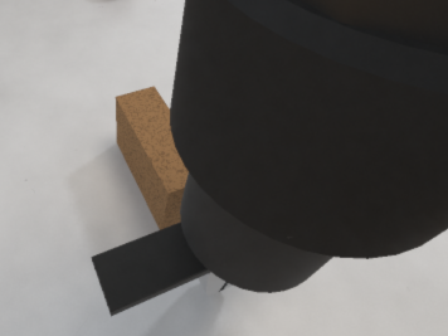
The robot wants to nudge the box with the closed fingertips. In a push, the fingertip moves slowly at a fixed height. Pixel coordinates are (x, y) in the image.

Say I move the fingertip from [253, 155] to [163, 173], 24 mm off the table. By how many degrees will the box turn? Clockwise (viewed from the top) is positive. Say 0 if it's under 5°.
36
